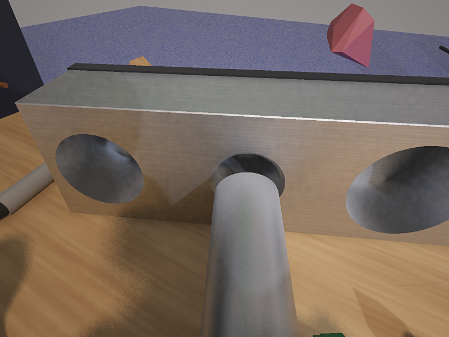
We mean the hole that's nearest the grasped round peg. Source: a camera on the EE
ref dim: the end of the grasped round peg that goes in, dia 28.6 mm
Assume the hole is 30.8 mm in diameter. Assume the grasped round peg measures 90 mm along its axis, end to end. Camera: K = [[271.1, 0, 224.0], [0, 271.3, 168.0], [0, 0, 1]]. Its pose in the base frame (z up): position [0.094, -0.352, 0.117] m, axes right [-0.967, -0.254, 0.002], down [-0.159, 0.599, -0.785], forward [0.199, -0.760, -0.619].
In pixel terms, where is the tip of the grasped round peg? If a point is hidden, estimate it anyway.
x=246, y=196

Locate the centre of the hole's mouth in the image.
x=246, y=183

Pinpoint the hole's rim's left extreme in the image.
x=214, y=180

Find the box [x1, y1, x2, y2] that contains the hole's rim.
[214, 156, 280, 206]

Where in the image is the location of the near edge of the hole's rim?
x=248, y=156

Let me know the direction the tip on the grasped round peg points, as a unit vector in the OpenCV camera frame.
[0.05, -0.65, 0.76]

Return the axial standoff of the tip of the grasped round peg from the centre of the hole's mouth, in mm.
7.1 mm

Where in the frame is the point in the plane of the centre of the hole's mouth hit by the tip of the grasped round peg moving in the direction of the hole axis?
x=246, y=185

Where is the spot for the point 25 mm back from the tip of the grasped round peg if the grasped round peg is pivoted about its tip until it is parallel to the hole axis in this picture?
x=242, y=242

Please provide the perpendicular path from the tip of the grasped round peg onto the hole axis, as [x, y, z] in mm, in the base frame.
[0.1, 0.0, 1.5]

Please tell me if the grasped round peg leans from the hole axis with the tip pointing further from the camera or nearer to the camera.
Nearer

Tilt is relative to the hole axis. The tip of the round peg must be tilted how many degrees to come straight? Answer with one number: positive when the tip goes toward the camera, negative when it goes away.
-2°

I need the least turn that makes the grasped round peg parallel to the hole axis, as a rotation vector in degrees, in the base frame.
[2, 0, -4]

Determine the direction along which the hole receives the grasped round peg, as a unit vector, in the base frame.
[0.14, -0.99, 0.00]

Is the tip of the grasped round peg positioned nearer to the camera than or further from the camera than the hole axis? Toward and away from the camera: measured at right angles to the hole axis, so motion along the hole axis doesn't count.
Further

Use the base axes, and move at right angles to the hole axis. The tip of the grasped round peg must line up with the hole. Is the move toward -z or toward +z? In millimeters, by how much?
+z, 1.5 mm

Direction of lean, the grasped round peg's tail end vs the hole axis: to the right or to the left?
Right
